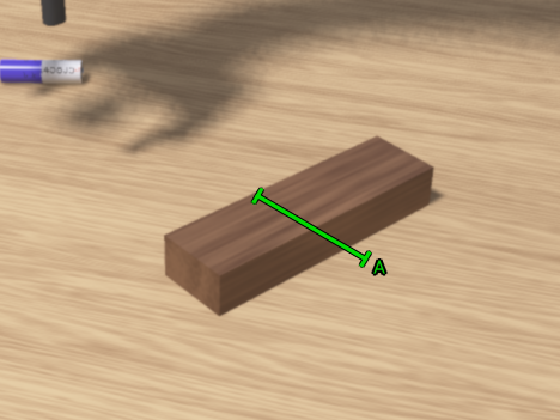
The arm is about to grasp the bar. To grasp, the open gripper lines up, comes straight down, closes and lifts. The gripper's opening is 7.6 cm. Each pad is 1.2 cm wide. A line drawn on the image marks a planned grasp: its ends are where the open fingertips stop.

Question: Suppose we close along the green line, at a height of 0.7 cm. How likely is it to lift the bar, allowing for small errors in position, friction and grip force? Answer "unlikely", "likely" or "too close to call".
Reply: likely
